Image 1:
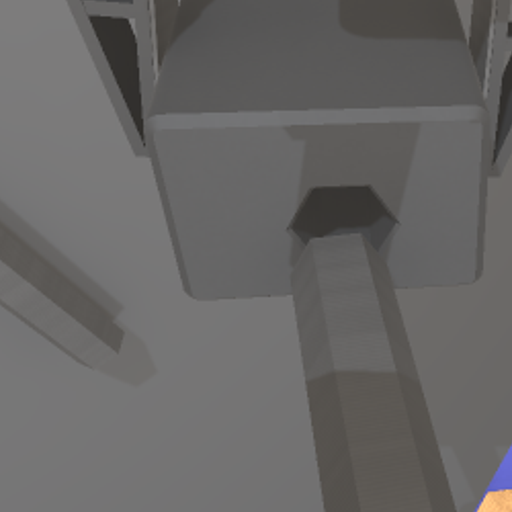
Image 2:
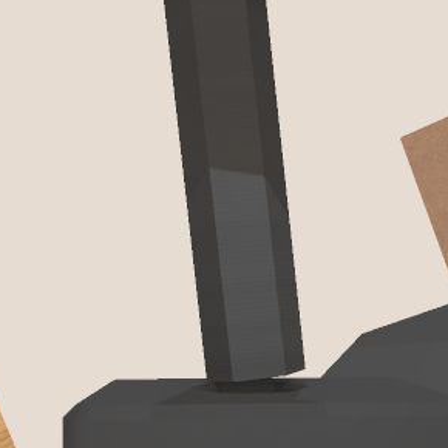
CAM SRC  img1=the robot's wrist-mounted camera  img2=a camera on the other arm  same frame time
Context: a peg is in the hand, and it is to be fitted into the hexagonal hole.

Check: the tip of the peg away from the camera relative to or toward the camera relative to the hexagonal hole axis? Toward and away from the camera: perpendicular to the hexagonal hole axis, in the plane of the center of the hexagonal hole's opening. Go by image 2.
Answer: away

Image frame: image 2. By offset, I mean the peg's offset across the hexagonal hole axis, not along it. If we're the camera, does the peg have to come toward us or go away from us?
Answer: toward us

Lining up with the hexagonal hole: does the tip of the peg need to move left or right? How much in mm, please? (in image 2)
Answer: left, 0.7 mm

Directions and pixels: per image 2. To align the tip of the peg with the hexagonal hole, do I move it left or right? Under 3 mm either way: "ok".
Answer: ok

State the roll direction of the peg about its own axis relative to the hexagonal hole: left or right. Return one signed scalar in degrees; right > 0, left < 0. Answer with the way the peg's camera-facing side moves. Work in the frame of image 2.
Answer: 0.0
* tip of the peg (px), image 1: (338, 269)
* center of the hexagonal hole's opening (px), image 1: (344, 227)
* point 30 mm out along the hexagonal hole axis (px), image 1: (351, 392)
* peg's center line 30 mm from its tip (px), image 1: (374, 434)
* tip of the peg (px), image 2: (256, 374)
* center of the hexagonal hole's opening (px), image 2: (250, 386)
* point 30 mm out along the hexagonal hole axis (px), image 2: (250, 140)
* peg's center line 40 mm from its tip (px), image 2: (223, 71)
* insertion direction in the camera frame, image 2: [0.00, 1.00, 0.03]
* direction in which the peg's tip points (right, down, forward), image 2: [0.11, 0.99, 0.04]
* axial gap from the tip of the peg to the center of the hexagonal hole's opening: 0.9 mm
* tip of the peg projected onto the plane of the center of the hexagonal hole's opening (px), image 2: (256, 381)
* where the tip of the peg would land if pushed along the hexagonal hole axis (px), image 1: (338, 265)
